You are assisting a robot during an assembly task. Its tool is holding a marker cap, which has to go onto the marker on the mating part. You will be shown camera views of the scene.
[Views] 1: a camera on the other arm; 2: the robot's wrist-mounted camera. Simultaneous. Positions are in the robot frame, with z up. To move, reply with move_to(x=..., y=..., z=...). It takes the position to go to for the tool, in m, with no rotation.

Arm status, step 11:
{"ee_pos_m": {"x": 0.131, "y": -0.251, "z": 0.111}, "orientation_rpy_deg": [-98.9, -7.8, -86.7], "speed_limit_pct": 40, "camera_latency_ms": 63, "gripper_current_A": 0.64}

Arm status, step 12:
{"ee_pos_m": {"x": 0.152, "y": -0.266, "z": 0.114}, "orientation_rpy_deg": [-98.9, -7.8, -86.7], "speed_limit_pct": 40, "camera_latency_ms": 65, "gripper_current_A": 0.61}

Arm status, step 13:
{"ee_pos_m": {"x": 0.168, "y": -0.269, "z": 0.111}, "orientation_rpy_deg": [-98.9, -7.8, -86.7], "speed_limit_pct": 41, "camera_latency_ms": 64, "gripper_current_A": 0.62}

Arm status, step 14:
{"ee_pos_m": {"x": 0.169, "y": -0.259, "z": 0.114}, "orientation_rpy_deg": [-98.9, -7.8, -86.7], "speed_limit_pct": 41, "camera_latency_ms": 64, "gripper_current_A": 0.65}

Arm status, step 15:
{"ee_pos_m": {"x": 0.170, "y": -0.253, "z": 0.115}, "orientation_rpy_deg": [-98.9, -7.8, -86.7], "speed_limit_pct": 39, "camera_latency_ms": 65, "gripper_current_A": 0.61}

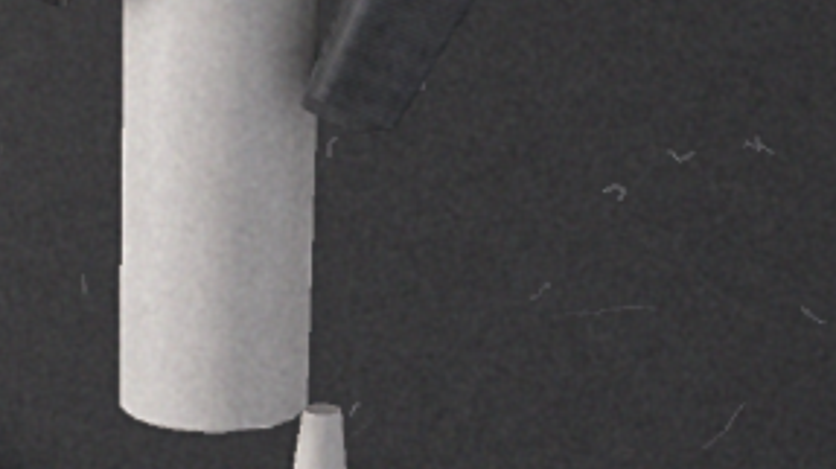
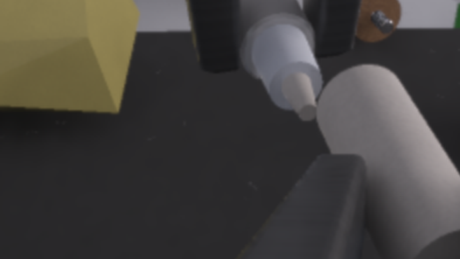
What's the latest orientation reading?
[-98.9, -7.8, -86.7]
